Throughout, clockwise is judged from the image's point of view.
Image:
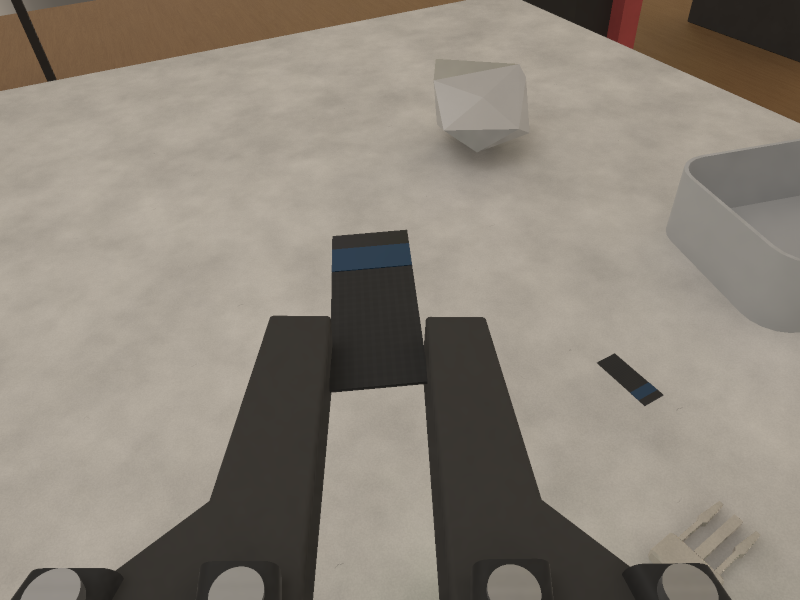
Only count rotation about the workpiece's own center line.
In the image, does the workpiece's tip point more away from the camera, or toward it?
away

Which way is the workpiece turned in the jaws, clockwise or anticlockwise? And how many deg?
5° anticlockwise
